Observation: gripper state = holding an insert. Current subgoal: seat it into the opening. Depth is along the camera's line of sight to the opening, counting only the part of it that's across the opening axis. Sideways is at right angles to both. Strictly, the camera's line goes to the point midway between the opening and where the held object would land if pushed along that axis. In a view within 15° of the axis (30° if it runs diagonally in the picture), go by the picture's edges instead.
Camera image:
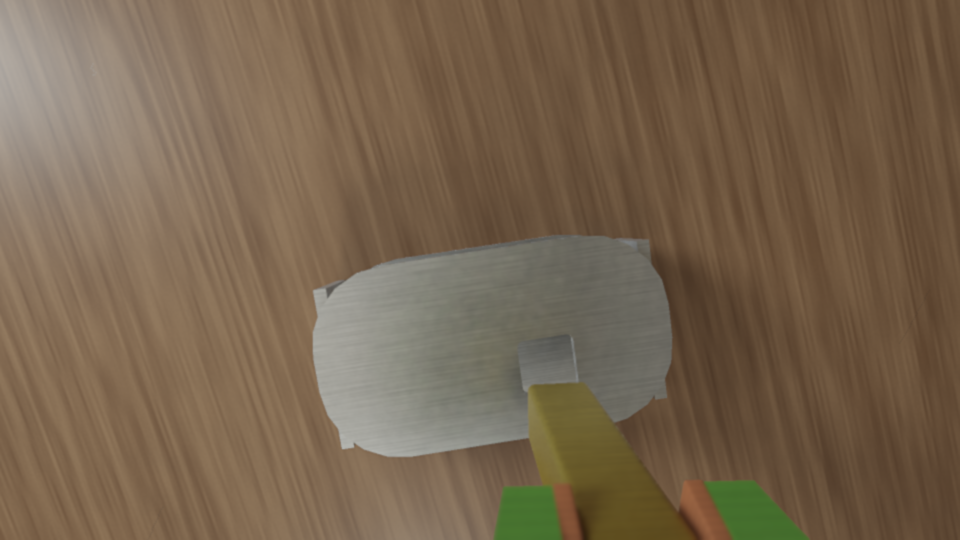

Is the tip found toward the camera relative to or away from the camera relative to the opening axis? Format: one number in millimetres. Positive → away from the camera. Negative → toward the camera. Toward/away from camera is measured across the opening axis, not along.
6
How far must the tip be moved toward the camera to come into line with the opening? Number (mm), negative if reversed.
6
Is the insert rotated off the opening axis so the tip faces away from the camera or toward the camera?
Toward
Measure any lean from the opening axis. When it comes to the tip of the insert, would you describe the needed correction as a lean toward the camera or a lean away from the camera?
Away
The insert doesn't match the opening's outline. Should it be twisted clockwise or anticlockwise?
anticlockwise
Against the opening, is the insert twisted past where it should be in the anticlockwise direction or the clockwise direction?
clockwise
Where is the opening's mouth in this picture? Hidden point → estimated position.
(548, 365)
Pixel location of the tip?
(557, 410)
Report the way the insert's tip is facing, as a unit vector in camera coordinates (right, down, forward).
[-0.04, -0.13, 0.99]
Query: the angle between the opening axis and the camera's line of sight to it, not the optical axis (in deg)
18.2
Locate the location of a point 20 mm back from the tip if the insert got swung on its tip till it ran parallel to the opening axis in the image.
(578, 451)
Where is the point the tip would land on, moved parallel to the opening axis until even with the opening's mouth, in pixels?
(548, 393)
